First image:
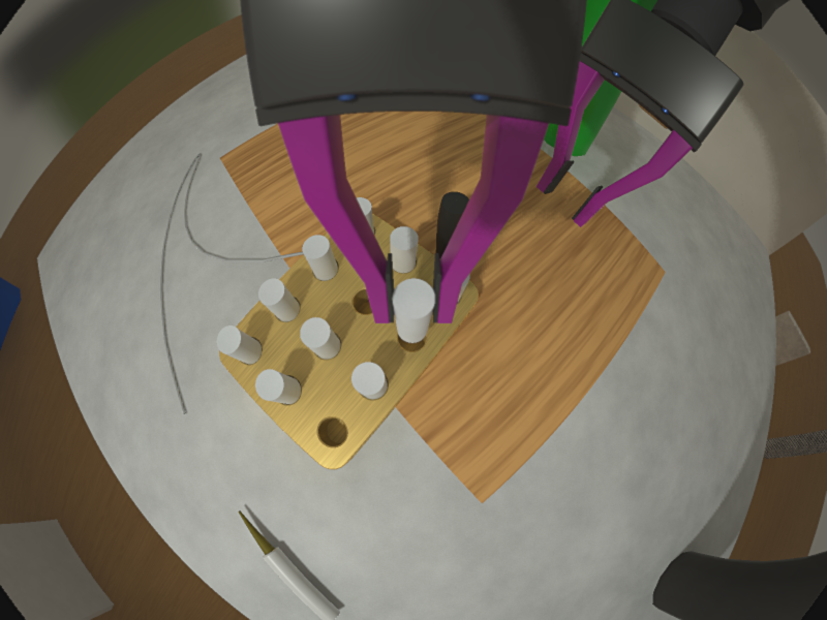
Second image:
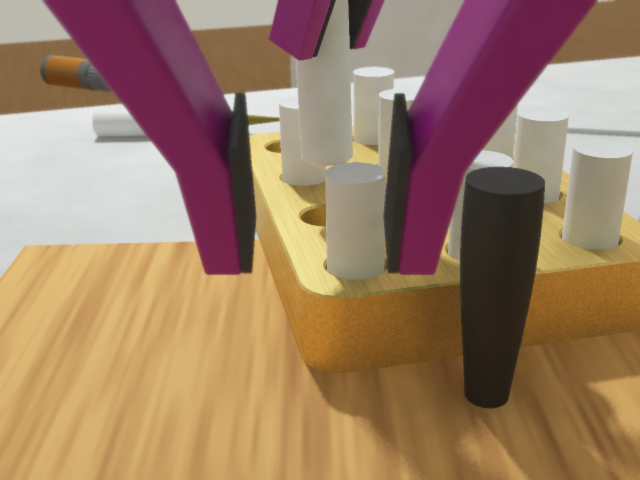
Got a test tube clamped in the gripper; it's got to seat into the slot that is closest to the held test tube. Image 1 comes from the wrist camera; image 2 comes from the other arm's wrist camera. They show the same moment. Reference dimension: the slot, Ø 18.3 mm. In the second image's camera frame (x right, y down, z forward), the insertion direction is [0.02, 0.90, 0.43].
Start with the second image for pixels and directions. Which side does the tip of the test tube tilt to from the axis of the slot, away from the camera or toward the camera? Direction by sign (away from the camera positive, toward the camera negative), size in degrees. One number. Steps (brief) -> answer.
If it were straight, the test tube would be seen about 71° from end-on
It's seen about 74° from end-on
Its top leans 74 - 71 = 3° away from the camera, so its tip points toward the camera
=> -3
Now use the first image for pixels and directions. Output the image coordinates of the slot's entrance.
[412, 337]
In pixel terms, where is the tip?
[412, 328]
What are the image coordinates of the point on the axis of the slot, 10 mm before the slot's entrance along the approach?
[412, 333]
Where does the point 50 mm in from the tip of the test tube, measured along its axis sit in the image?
[413, 301]
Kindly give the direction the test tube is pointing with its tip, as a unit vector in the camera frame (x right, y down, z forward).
[-0.01, 0.28, 0.96]
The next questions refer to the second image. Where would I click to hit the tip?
[327, 159]
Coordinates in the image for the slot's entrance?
[326, 214]
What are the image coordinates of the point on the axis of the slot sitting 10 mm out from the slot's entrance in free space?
[326, 188]
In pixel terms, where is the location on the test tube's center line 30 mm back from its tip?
[323, 70]
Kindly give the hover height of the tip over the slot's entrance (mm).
20.3 mm
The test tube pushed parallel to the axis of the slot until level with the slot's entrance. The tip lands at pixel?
[328, 214]
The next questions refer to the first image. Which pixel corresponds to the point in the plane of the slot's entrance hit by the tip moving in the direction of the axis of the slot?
[410, 337]
